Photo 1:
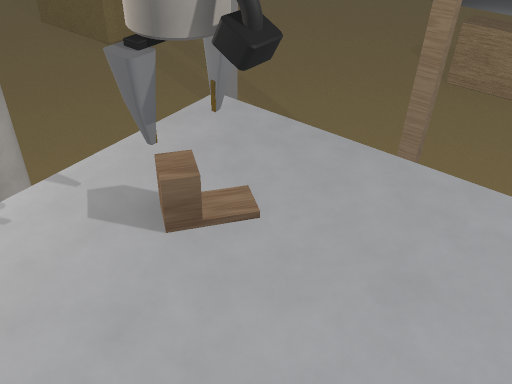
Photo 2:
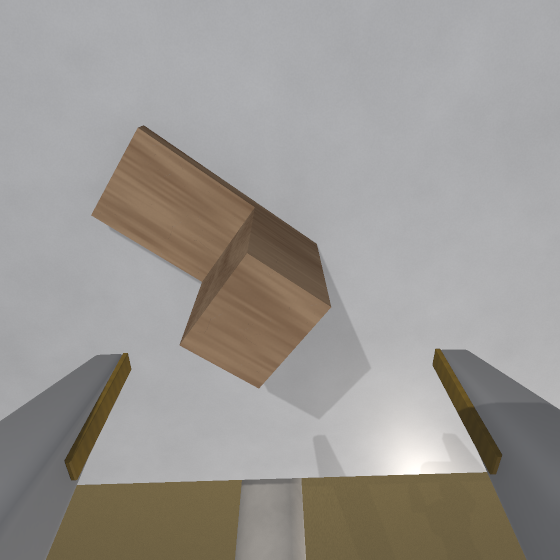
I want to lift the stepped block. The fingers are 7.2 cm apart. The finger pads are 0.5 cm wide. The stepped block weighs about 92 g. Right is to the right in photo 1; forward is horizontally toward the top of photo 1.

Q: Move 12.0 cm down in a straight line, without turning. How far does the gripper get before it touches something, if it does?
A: About 11.4 cm
